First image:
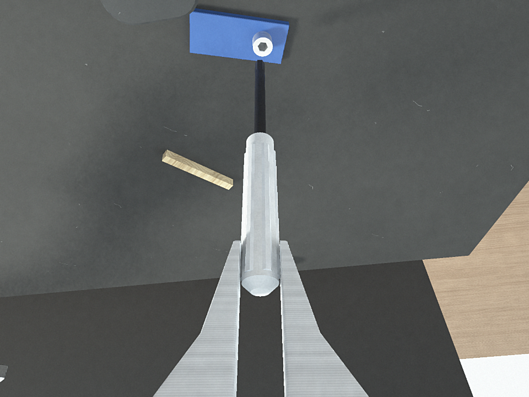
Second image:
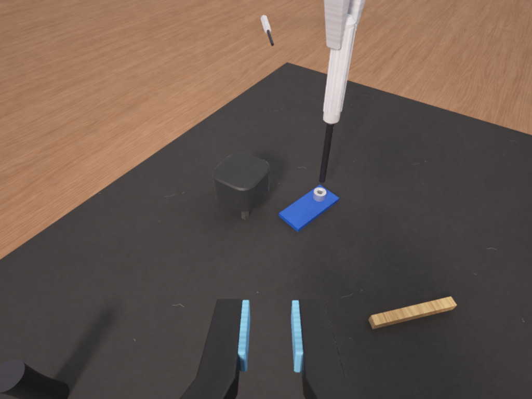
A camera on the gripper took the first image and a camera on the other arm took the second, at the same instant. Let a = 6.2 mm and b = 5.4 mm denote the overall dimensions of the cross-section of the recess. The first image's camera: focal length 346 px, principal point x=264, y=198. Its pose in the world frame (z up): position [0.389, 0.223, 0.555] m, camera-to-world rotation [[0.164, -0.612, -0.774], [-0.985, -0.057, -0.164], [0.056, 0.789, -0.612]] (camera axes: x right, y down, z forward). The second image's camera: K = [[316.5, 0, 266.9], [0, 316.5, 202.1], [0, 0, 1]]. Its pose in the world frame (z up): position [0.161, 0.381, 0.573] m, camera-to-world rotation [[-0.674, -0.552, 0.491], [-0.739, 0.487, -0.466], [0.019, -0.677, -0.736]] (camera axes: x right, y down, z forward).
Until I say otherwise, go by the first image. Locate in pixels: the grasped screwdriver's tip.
x=259, y=63
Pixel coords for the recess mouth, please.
x=262, y=47
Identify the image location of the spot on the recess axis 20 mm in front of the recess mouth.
x=264, y=65
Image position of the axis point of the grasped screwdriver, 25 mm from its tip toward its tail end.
x=259, y=88
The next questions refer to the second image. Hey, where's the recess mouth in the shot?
x=320, y=191
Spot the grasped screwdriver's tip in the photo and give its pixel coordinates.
x=321, y=181
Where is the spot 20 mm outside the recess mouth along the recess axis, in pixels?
x=323, y=176
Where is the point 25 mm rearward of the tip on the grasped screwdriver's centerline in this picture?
x=324, y=160
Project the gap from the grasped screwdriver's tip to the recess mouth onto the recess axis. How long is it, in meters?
0.016 m
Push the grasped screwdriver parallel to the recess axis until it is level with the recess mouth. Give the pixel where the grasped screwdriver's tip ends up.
x=319, y=193
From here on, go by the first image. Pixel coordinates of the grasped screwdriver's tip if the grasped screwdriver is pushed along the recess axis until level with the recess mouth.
x=258, y=48
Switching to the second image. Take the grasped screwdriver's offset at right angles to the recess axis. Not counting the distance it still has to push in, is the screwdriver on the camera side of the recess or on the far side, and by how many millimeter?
On the camera side, 3 mm.
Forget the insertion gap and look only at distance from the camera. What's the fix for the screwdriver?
Move it away from the camera.
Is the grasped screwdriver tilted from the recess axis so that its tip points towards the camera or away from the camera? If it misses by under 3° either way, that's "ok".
ok
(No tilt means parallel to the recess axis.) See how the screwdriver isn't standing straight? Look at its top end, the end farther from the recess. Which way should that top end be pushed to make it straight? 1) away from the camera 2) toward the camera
1
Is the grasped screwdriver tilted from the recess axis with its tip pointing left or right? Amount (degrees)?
2° right
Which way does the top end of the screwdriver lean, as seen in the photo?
Left
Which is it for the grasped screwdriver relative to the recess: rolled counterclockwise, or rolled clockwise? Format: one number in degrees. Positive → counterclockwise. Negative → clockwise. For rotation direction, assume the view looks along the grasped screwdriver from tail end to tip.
9
